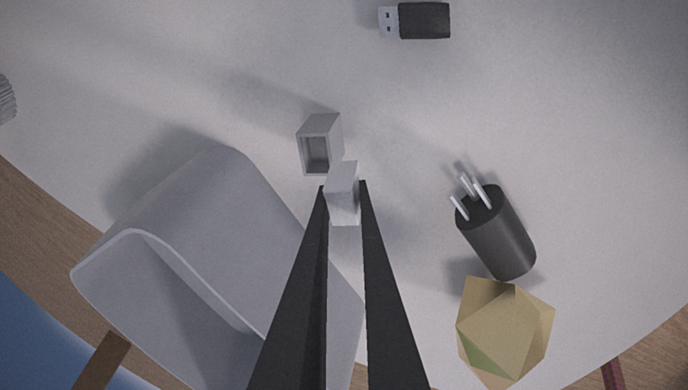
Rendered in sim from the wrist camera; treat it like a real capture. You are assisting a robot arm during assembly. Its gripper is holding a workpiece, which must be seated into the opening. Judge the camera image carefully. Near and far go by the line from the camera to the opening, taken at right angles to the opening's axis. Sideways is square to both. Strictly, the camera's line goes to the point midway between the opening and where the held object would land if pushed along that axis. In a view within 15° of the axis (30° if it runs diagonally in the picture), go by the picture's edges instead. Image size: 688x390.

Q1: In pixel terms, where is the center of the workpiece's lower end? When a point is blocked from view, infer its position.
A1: [348, 177]
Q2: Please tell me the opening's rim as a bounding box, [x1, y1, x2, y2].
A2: [299, 136, 330, 173]
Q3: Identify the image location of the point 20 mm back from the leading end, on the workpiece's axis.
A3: [341, 209]
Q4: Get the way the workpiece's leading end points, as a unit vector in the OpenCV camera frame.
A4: [0.15, -0.63, 0.76]
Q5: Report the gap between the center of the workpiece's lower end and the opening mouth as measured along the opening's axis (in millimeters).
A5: 13.5 mm
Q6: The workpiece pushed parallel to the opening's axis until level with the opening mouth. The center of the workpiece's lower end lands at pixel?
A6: [354, 162]
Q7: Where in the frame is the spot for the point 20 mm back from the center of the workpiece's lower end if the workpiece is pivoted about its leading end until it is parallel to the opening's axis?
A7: [338, 205]
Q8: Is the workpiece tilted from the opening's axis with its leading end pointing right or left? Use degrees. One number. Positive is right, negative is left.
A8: -5
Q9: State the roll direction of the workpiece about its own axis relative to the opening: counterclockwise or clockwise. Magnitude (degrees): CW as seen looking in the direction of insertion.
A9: counterclockwise, 2 degrees
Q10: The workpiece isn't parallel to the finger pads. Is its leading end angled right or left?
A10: right
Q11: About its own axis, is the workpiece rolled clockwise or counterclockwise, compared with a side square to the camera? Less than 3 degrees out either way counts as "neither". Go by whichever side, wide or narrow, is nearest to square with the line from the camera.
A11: counterclockwise
